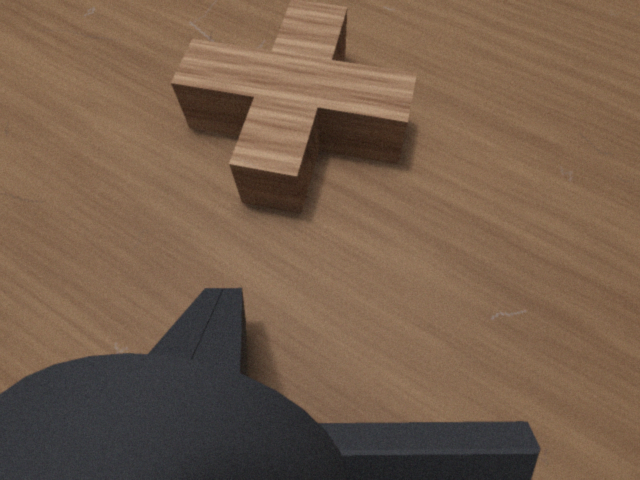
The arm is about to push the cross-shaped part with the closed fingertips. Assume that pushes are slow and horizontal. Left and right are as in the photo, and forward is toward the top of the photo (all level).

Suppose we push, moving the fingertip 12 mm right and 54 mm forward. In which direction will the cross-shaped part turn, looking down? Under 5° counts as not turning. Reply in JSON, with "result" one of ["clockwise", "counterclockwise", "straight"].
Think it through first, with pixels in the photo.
The push goes from [226, 302] to [280, 135].
In the photo, it goes mostly up.
The center of mass is at [295, 102]. Projected to the push's height, it's at [295, 92].
The push's line passes through the center of mass.
Pushing up, through the center of mass, slides it with almost no turn.
Answer: {"result": "straight"}
